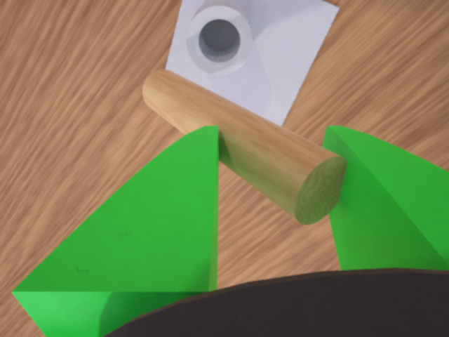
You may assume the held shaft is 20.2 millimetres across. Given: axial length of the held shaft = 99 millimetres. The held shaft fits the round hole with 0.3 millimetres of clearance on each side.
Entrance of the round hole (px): (219, 42)
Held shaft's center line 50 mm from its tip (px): (219, 126)
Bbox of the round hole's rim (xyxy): [198, 19, 240, 63]
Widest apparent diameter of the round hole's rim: 44 px
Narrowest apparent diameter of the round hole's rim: 42 px
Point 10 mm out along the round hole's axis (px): (219, 47)
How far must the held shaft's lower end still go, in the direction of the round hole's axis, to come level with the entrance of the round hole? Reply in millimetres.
Unclear from nearly end-on: about 13 to 31 mm. A look from the side would help.
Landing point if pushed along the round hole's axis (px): (168, 78)
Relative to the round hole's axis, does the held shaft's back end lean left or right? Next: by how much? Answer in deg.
Right, 31°
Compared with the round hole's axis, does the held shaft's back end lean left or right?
Right
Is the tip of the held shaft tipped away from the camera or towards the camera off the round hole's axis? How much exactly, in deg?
Away, 15°
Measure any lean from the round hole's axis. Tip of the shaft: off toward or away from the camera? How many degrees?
Away, 15°
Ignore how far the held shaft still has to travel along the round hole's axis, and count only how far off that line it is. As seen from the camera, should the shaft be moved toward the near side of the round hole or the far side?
near
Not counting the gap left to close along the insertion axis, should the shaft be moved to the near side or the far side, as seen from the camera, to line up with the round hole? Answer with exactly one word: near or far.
near
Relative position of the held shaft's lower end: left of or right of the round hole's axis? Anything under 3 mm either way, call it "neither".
Left
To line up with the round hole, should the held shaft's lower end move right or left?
Right
